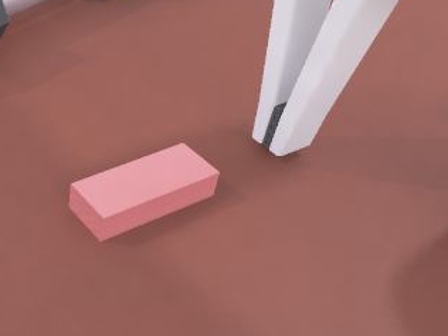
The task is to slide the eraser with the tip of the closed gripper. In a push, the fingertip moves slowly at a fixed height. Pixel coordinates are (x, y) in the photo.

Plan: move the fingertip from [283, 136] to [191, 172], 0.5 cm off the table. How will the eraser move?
It slides along with almost no turn.
